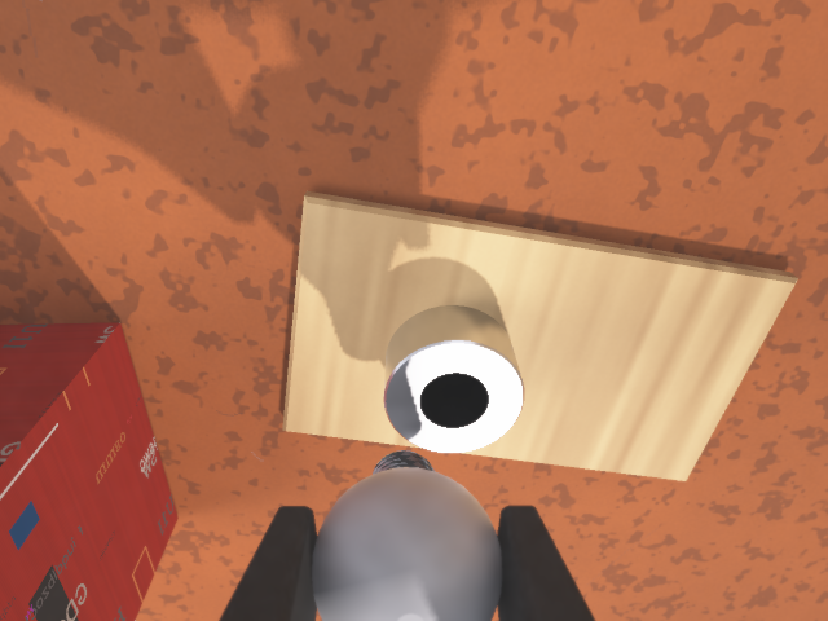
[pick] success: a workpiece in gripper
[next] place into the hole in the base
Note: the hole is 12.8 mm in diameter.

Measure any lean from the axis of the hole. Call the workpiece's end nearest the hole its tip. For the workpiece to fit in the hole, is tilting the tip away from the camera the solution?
No
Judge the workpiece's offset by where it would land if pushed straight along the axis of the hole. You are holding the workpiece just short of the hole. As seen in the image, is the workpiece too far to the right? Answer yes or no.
No
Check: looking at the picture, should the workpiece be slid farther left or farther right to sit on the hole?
Farther right
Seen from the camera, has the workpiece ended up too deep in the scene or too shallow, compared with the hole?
Too deep
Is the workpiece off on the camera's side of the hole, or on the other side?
the other side
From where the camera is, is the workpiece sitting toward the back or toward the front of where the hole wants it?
back
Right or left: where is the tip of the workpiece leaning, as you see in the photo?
left
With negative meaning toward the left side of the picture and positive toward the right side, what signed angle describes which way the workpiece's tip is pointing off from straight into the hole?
-3°
